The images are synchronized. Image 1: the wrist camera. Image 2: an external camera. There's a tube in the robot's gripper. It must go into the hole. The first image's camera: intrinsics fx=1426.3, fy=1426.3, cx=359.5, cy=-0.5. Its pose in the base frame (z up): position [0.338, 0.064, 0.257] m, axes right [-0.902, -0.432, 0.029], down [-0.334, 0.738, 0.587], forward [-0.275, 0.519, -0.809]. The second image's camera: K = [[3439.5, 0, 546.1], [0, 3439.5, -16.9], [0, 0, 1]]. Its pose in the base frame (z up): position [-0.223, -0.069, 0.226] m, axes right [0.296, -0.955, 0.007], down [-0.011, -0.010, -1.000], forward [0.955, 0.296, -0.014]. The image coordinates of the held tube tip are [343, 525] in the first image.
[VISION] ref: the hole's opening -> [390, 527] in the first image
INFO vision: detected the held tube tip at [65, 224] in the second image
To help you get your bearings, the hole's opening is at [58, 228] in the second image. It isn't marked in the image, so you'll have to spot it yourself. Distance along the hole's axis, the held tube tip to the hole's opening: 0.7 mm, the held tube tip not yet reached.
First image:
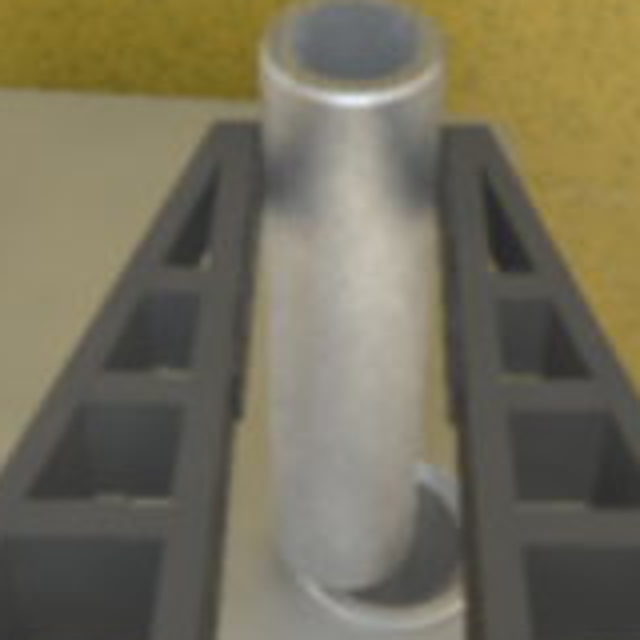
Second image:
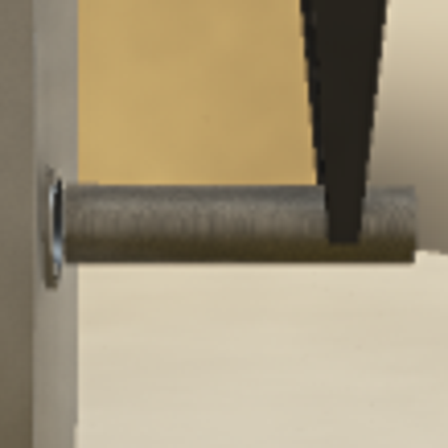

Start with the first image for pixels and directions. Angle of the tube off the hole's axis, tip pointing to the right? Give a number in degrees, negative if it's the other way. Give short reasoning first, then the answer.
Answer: Tip at [343, 525]
50 mm back along its center line: [351, 114]
If it were straight, that would be at [404, 118]
The difference has a component of 53.3 px to the left
At about 13.7 px/mm, that's 53.3 / 13.7 = 3.9 mm
Its tail end leans asin(3.9 / 50) = 4° that way, so its tip points to the right
Answer: +4
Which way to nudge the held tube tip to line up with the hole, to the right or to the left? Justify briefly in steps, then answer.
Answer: Tip at [343, 525], hole at [390, 527]
Gap along the axis ≈ 0.7 mm
Pushed straight in, it lands at [343, 529]
Its miss has a component of 46.1 px to the left
Scale that way ≈ 10.68 px/mm
Offset = 46.1 / 10.68 = 4.3 mm
Answer: right
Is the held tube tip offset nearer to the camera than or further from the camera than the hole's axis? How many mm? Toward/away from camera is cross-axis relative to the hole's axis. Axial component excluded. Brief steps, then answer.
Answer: The first image: tip at [343, 525], hole at [390, 527]
The second image: tip at [65, 224], hole at [58, 228]
Let g be the gap along the axis, d the offset away from the first image's camera, and s the offset to the right in the first image
s ≈ -4.3 mm
In the first image it looks -0.6 mm out along the axis: 0.57 g + 0.82 d + 0.02 s = -0.6
In the second image it looks 1.1 mm out along the axis: 1.0 g - 0.01 d - 0.09 s = 1.1
Solving: g = 0.7 mm, d = -1.1 mm
Answer: nearer, 1.1 mm
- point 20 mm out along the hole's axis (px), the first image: [415, 389]
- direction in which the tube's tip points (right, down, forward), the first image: [-0.02, 0.81, 0.58]
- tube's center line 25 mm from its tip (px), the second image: [219, 224]
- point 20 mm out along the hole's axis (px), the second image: [183, 228]
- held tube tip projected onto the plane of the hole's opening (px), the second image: [60, 224]
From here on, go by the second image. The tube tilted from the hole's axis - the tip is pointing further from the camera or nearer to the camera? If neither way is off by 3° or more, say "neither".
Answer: nearer
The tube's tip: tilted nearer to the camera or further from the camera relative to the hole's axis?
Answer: nearer
